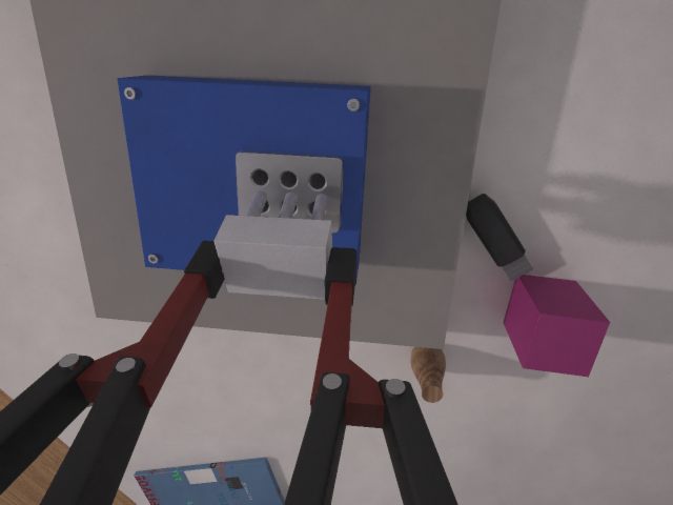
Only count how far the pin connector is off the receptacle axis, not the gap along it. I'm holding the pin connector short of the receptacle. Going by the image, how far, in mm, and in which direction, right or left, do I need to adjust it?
4.0 mm, left
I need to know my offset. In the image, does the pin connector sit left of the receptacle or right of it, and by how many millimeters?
Right of it, 4.0 mm
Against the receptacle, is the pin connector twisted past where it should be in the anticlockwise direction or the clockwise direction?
anticlockwise
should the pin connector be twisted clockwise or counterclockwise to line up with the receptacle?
clockwise
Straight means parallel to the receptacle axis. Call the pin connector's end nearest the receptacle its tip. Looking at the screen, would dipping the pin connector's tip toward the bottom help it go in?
Yes
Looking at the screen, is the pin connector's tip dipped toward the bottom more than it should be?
No
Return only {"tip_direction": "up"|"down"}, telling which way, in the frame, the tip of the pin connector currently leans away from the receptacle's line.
{"tip_direction": "up"}
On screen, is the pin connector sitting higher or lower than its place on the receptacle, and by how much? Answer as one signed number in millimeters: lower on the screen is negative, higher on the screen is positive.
-2.9 mm
